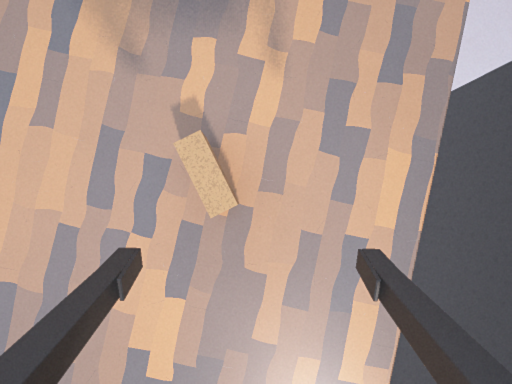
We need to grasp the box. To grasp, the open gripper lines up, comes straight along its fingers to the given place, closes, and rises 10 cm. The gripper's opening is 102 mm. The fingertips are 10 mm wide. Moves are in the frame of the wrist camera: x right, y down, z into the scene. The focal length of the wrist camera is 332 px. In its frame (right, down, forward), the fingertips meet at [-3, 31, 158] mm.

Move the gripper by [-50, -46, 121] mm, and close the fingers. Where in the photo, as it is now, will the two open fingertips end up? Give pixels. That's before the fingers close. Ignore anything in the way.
[131, 173] and [253, 174]

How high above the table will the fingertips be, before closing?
23 mm

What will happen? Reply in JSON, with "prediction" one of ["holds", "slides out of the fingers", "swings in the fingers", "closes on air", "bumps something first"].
{"prediction": "holds"}
